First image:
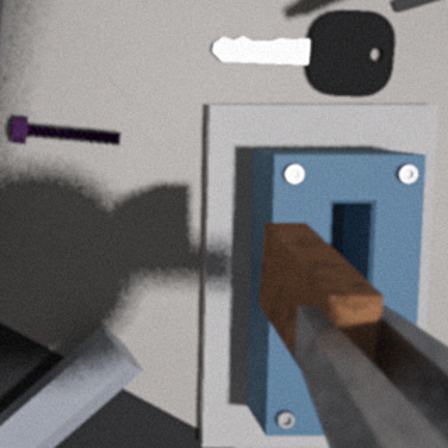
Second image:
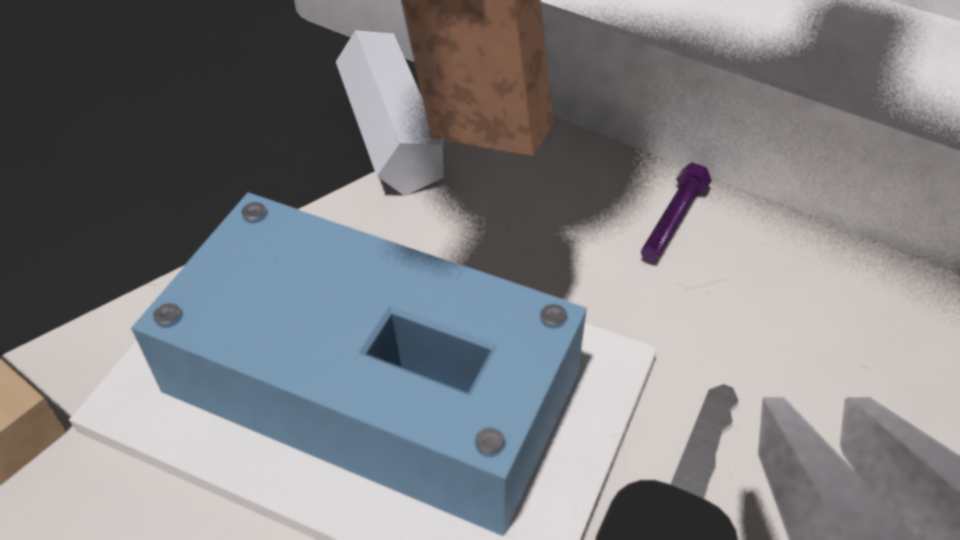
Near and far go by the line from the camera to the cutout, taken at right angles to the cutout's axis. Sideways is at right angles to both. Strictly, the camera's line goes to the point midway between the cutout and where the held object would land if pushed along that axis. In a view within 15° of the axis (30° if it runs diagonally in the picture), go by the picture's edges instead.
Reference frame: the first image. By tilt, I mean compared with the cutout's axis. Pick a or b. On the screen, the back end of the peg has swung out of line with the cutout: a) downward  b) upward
a
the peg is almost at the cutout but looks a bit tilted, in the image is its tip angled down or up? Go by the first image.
its tip is angled up.
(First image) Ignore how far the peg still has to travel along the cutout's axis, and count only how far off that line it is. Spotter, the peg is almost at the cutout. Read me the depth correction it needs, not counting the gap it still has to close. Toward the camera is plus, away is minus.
-26.7 mm
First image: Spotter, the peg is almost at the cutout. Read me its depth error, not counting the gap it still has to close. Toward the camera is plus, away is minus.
+26.7 mm
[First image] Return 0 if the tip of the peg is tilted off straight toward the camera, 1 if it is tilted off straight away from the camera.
0
